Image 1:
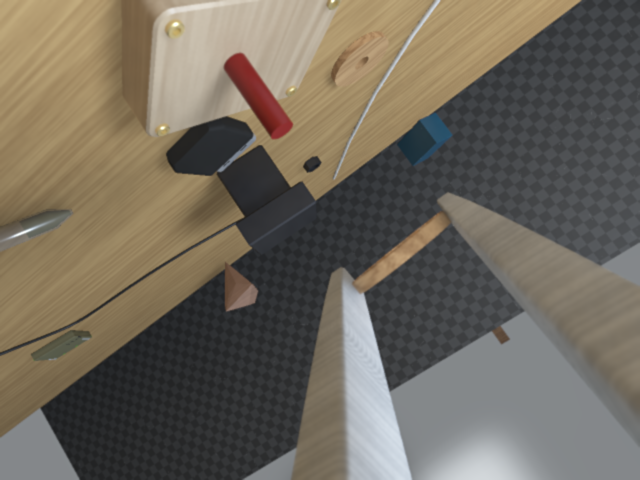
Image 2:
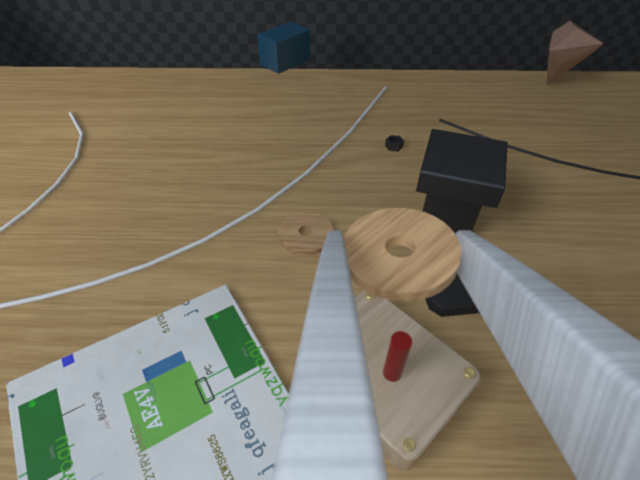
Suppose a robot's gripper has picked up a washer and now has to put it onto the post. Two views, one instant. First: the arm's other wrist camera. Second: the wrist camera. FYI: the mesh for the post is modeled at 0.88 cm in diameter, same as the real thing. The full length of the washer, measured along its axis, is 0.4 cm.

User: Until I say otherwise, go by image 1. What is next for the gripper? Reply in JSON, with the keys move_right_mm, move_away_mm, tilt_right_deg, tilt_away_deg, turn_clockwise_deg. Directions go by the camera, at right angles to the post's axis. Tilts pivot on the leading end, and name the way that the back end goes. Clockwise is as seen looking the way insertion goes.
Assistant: {"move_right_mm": -8.4, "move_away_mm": 1.0, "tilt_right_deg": -4, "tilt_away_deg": -1, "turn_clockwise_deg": 0}
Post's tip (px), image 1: (282, 130)
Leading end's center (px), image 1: (395, 247)
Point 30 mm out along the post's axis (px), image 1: (332, 203)
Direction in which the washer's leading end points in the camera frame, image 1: [-0.62, -0.77, 0.10]
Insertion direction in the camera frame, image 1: [-0.56, -0.82, 0.12]
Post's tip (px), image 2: (401, 340)
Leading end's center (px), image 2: (399, 255)
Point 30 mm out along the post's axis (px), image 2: (413, 298)
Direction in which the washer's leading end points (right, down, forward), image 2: [0.07, 0.69, 0.72]
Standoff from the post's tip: 53.1 mm
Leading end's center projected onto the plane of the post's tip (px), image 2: (380, 340)
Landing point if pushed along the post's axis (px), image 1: (301, 114)
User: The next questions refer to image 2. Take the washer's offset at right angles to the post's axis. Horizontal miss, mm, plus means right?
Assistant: -8.0 mm
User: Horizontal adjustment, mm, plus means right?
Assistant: 8.0 mm
